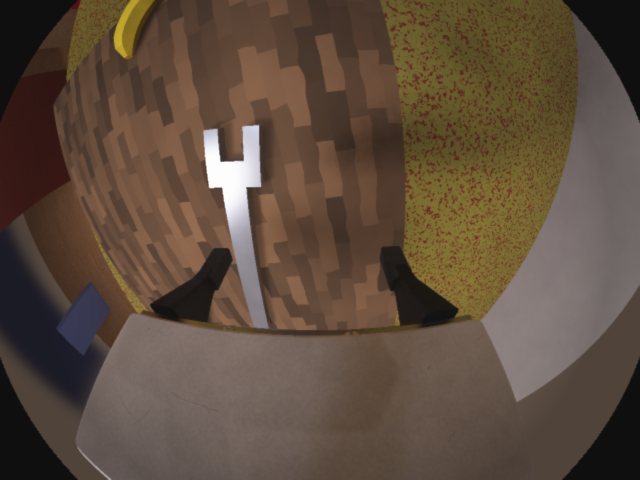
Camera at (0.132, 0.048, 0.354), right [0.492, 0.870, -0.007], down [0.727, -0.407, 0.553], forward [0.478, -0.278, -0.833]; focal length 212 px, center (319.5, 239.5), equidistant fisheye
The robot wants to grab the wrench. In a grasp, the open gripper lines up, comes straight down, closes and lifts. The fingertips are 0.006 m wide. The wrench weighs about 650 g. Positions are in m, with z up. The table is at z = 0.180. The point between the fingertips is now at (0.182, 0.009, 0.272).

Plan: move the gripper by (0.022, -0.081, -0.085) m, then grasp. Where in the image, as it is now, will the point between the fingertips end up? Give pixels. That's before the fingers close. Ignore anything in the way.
(253, 248)

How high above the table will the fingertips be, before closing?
0.007 m

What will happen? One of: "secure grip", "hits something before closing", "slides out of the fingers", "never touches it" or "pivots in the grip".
secure grip

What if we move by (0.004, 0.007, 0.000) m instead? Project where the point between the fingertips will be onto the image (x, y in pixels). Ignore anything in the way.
(319, 254)

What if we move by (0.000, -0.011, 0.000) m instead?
(285, 262)
